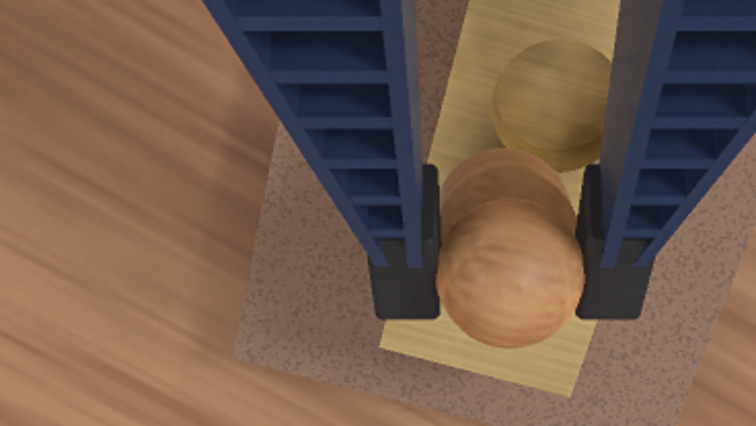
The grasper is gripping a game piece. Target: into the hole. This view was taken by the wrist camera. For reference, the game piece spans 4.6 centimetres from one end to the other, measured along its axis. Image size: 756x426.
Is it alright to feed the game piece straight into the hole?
No. Swing the game piece's tail end 3° left and 10° away from the camera, pivoting on its leading end. Move the game piece 8.1 mm right and 13.7 mm towards the camera. Then push it straight in.

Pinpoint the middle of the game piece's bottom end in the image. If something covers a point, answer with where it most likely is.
[502, 216]

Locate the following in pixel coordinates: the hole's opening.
[559, 107]

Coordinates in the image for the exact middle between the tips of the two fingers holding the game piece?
[507, 283]

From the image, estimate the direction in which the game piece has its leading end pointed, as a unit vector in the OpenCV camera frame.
[0.00, -0.32, 0.95]

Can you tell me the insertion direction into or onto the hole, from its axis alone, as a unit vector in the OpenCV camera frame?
[0.06, -0.47, 0.88]

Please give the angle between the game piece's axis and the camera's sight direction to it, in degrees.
12

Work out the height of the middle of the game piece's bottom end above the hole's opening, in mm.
12.0

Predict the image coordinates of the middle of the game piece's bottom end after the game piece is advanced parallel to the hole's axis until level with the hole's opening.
[504, 189]
